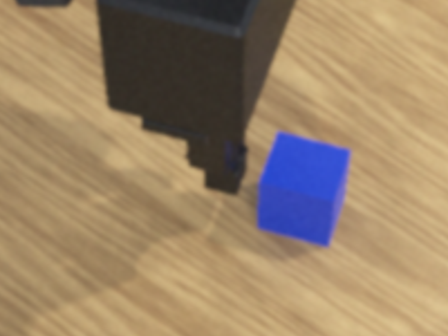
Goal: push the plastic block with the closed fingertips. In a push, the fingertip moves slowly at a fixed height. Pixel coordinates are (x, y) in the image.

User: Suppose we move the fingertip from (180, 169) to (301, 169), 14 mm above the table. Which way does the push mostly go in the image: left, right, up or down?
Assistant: right

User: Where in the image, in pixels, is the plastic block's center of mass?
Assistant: (303, 189)

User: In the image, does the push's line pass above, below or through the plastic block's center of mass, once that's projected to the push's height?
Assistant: Above it

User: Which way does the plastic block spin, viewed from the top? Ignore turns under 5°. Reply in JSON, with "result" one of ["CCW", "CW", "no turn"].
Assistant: {"result": "CW"}
